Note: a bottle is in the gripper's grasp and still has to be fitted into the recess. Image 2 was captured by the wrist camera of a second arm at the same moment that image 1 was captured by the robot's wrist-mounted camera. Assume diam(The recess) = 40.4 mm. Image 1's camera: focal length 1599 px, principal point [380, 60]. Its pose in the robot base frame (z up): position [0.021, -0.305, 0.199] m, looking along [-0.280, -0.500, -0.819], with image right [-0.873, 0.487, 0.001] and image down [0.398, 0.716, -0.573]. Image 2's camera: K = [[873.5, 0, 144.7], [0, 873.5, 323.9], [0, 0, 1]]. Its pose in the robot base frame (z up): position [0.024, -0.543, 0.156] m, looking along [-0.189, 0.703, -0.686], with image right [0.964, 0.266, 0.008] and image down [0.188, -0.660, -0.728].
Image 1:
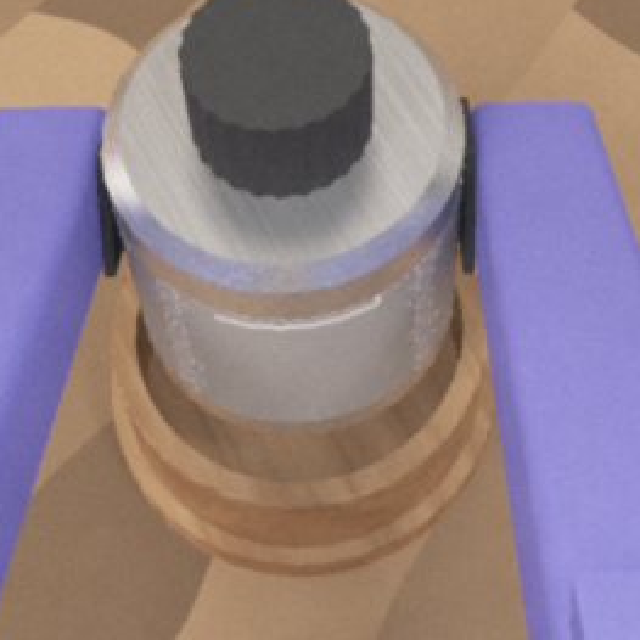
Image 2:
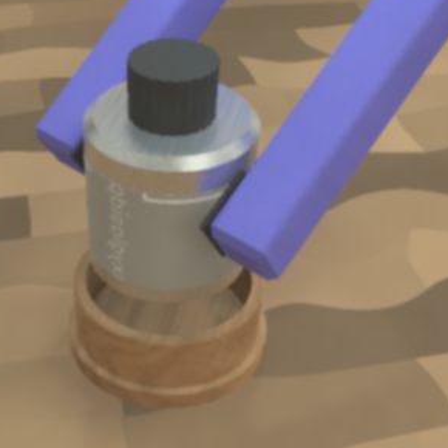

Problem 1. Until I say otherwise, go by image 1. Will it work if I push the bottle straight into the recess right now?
Yes. It's lined up and straight, so push it straight in.
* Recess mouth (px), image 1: [299, 323]
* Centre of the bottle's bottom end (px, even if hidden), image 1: [300, 296]
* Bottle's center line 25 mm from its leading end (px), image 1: [289, 188]
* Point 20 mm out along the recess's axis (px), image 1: [292, 245]
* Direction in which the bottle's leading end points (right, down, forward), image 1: [0.01, 0.58, 0.81]
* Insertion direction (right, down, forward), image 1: [0.00, 0.57, 0.82]
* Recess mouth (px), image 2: [168, 277]
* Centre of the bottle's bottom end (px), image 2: [167, 256]
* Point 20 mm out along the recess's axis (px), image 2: [171, 210]
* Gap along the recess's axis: 6.5 mm
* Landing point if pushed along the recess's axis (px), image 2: [166, 277]
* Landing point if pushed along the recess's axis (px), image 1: [302, 320]
